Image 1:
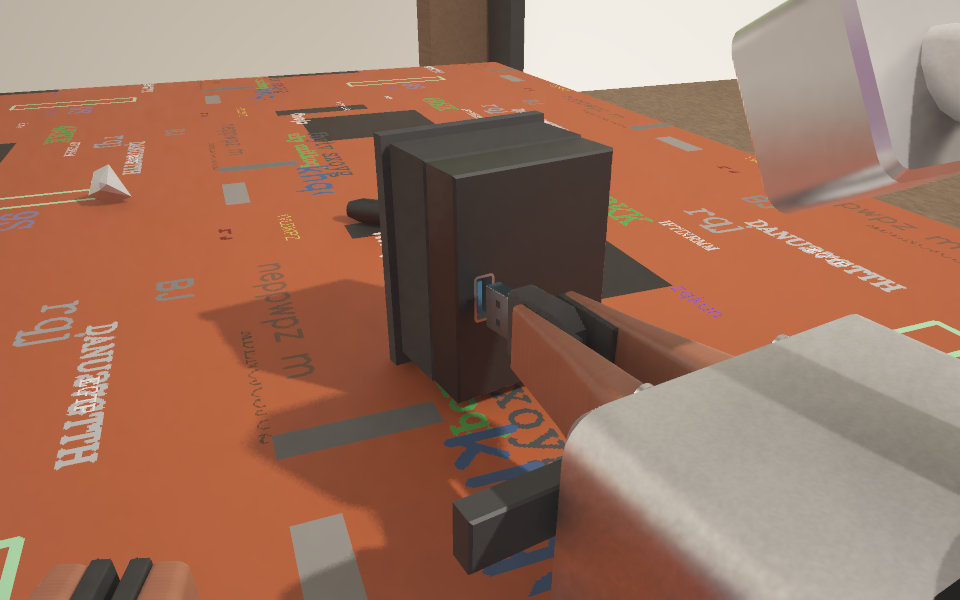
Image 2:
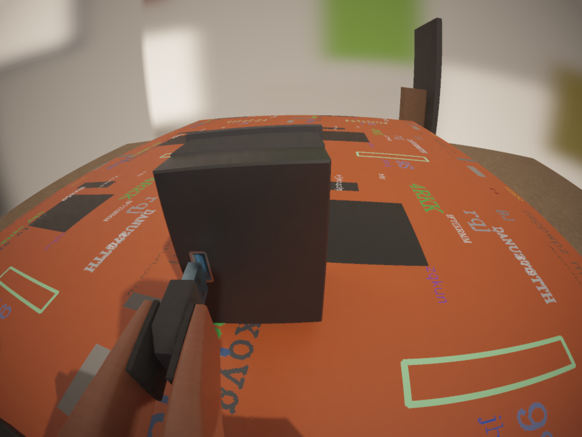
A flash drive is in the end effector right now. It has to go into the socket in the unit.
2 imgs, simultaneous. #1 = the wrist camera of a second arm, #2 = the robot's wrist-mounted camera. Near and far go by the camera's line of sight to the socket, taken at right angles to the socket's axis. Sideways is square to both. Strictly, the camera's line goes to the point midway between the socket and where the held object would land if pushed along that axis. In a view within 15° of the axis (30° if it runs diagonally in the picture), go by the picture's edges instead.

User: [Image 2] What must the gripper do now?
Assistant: Swing the flash drive's rear end 3 degrees away from the viewer, pivoting on its leading end. Then slide it straight in.
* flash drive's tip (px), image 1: (492, 303)
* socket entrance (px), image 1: (484, 298)
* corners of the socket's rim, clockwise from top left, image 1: (476, 279), (491, 275), (491, 316), (476, 320)
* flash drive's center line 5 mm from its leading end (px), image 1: (503, 310)
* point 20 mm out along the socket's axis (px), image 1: (525, 328)
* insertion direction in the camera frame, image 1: [-0.51, -0.38, 0.77]
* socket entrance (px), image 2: (201, 267)
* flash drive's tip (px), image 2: (198, 275)
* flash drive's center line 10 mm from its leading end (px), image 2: (191, 297)
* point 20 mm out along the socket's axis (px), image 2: (185, 312)
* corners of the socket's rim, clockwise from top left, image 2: (190, 253), (204, 253), (212, 280), (199, 280)
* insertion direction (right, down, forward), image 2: [-0.02, -0.50, 0.86]
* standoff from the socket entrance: 4 mm
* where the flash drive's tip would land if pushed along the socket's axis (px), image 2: (201, 267)
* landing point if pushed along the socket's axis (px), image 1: (484, 297)
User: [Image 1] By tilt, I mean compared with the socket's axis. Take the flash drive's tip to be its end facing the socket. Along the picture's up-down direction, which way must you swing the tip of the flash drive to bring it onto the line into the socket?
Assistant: Upward
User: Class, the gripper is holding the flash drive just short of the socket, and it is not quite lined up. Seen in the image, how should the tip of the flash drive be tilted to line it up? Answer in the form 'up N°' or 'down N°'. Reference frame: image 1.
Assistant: up 3°
